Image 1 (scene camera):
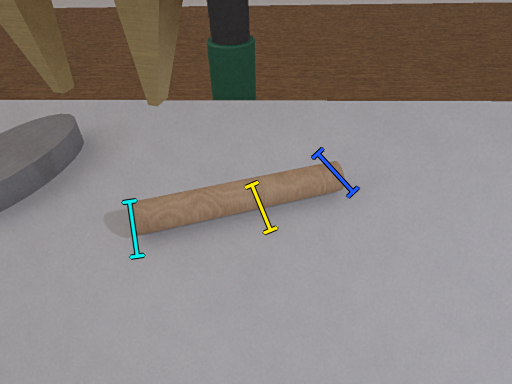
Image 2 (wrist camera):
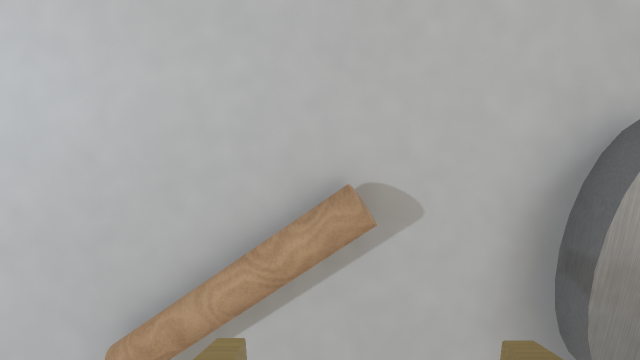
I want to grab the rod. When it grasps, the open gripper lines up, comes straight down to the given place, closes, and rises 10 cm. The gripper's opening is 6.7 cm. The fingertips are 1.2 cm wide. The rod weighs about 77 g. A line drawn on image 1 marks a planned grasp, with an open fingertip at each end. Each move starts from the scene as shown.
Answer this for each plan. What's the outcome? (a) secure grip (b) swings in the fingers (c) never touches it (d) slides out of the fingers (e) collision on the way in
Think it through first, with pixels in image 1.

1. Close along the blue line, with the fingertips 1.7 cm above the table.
Open fingertips: (317, 153) and (353, 192)
Way in: clear.
The fingers overlap it by 1.3 cm from their tips.
Width at the pads: 2.8 cm
Once gripped, the pads press on it about 5° from head-on.
Weight: about 77 g
Center of mass: (240, 196), 9.5 cm horizontally from the middle of where it's gripped
The pads can hold that.
Answer: a

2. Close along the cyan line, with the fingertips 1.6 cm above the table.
Open fingertips: (129, 201) and (137, 256)
Way in: clear.
The fingers overlap it by 1.3 cm from their tips.
Width at the pads: 2.9 cm
Once gripped, the pads press on it about 5° from head-on.
Weight: about 77 g
Center of mass: (240, 196), 9.5 cm horizontally from the middle of where it's gripped
The pads can hold that.
Answer: a
